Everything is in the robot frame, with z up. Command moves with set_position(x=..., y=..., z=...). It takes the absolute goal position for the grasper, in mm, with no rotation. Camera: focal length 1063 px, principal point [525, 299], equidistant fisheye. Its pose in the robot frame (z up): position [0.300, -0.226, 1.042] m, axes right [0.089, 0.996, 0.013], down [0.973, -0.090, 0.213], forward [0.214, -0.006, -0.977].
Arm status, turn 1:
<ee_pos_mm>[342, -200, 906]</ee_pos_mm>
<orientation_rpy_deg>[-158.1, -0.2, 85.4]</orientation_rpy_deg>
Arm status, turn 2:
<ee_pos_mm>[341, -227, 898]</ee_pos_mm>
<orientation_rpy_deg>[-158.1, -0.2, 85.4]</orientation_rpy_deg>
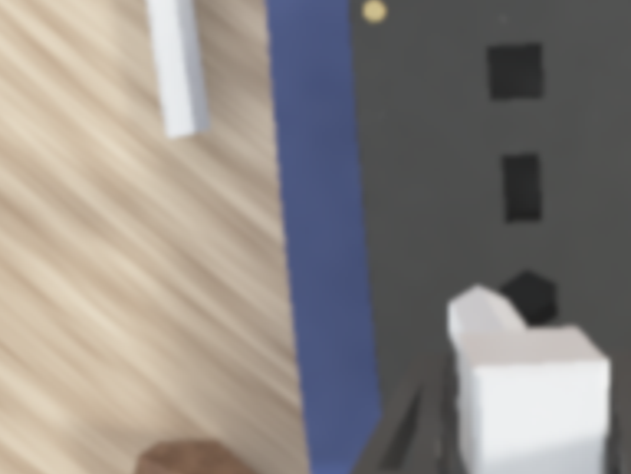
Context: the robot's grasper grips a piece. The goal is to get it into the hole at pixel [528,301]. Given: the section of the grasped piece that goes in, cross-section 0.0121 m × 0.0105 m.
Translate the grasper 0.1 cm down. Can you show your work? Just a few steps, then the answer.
Now at [341, -227, 898]
Move by [0, 0, -1]
x: 341 + 0 = 341
y: -227 + 0 = -227
z: 898 - 1 = 897
Answer: set_position(x=341, y=-227, z=897)

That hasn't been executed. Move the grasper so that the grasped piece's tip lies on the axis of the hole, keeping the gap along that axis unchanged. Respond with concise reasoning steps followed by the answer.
Now at [341, -227, 898]
Move by [3, 9, 0]
x: 341 + 3 = 344
y: -227 + 9 = -218
z: 898 + 0 = 898
Answer: set_position(x=344, y=-218, z=898)

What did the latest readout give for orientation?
[-158.1, -0.2, 85.4]
